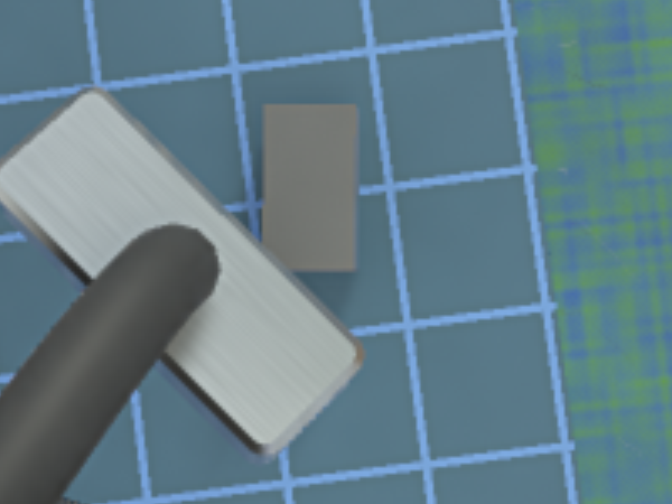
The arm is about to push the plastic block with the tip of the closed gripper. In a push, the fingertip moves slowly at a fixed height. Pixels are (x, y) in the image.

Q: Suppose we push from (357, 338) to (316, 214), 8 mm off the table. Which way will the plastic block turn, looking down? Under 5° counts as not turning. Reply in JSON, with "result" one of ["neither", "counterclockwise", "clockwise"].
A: {"result": "neither"}
